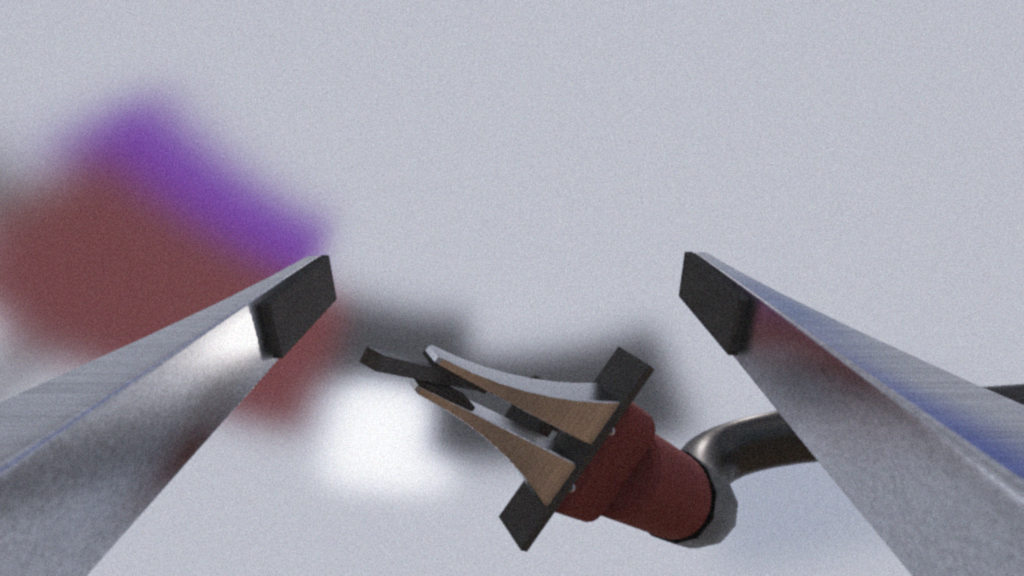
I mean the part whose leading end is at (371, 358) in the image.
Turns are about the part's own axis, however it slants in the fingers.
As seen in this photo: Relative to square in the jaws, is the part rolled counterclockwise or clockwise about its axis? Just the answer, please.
Counterclockwise
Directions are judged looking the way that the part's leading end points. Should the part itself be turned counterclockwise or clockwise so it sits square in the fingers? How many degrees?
Counterclockwise, 12°
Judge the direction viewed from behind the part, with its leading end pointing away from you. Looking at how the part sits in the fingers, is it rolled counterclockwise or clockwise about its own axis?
Clockwise
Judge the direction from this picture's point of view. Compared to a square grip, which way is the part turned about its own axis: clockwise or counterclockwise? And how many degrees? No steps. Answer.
Counterclockwise, 12°
